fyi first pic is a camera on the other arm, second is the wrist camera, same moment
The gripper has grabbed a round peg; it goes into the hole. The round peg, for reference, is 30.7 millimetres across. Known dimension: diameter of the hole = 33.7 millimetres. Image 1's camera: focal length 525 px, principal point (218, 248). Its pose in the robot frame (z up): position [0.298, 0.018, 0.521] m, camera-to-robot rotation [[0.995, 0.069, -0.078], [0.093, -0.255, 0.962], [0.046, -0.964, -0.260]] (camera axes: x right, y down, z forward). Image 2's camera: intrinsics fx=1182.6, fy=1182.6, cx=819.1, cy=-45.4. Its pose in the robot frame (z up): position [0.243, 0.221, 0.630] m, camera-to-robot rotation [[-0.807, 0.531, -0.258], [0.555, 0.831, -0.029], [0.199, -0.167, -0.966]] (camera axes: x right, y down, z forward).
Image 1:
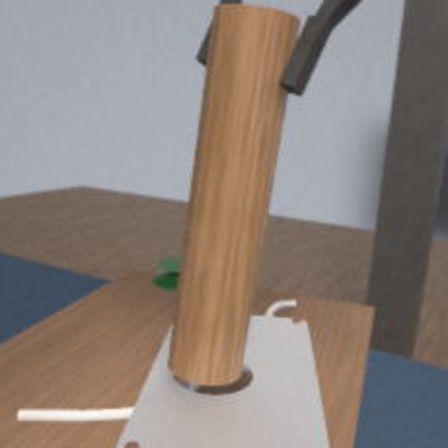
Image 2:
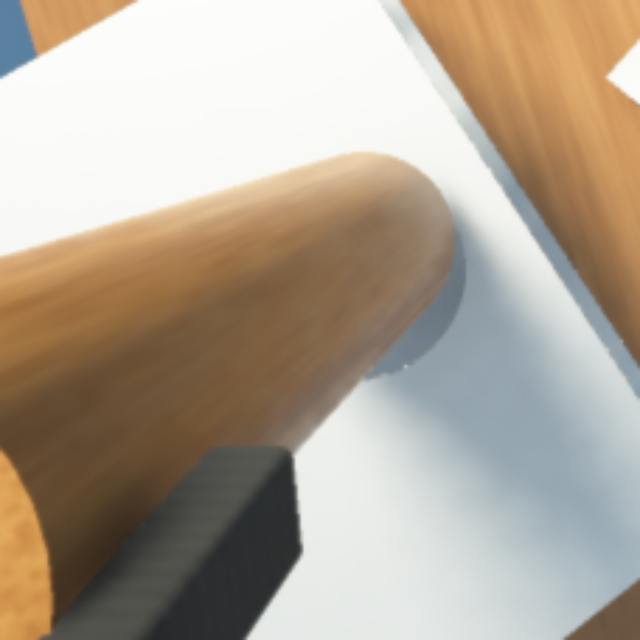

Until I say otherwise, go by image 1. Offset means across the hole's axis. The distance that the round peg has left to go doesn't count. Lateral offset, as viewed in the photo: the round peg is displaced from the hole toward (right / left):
Left
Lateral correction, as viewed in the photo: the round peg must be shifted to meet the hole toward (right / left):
Right
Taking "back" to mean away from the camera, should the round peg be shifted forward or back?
back
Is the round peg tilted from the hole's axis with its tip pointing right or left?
left
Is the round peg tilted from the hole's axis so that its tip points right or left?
left
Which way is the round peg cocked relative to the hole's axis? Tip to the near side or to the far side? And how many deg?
1.5° to the near side
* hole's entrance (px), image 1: (213, 373)
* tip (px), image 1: (204, 366)
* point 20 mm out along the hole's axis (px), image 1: (215, 330)
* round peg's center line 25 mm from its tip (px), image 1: (213, 310)
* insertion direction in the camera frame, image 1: [-0.05, 0.96, 0.26]
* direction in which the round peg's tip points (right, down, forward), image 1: [-0.14, 0.96, 0.23]
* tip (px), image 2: (359, 244)
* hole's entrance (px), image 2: (362, 277)
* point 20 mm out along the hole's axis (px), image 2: (340, 289)
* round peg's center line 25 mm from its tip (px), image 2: (318, 271)
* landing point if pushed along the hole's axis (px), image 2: (365, 242)
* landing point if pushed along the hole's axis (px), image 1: (204, 378)
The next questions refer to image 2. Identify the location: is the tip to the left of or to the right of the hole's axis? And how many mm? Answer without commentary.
0.0 mm
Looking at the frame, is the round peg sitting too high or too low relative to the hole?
Too high
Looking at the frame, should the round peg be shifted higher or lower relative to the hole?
Lower
